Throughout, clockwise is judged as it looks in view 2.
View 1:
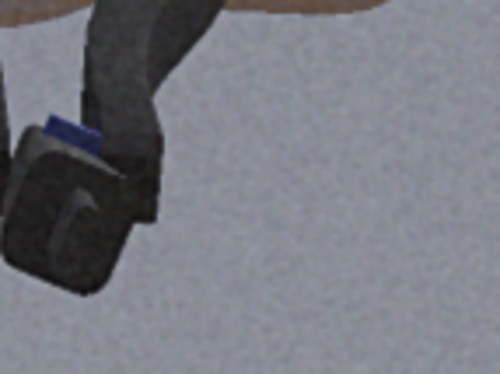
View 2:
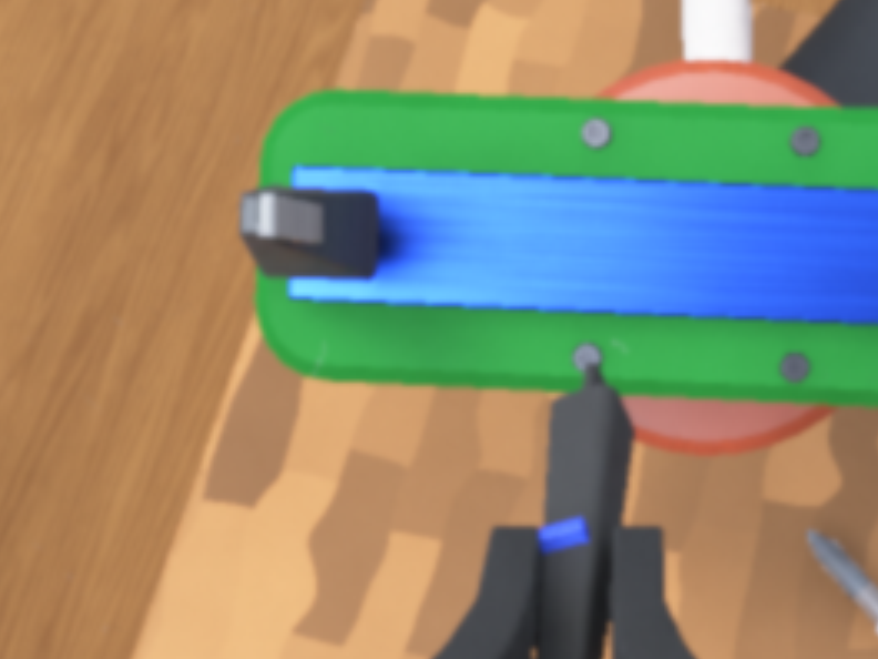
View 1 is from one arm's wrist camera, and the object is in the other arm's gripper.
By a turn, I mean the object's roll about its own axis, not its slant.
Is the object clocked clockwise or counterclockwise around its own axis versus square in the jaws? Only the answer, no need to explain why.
Counterclockwise
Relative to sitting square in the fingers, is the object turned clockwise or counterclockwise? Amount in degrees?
Counterclockwise, 21°
